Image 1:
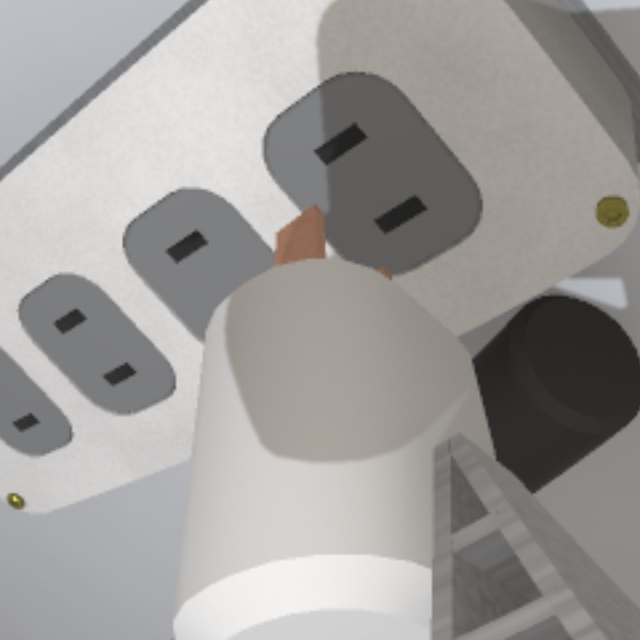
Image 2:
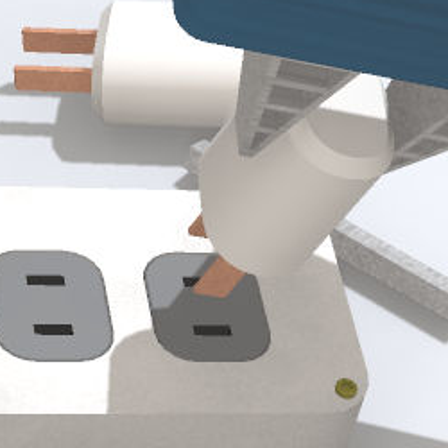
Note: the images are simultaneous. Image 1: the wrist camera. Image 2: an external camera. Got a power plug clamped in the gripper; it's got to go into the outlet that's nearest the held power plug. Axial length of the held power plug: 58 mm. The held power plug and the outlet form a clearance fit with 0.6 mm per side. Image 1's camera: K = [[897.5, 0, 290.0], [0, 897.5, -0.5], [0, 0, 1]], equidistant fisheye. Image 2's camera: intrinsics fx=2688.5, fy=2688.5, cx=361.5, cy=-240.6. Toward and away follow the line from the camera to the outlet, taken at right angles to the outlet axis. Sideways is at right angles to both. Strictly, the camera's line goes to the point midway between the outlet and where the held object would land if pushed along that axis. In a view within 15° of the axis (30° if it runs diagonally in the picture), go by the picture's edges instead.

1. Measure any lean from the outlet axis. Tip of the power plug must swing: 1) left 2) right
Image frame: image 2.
2
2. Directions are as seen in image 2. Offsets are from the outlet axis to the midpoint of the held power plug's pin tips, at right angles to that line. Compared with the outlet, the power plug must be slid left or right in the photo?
Right
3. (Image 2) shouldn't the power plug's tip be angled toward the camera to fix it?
yes
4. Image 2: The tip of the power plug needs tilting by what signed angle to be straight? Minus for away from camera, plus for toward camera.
+8°
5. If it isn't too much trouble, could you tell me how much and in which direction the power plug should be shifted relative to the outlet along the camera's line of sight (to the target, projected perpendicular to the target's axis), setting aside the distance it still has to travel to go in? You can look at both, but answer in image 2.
3 mm away from the camera
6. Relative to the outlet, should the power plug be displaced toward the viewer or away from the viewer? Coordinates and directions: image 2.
Away from the viewer
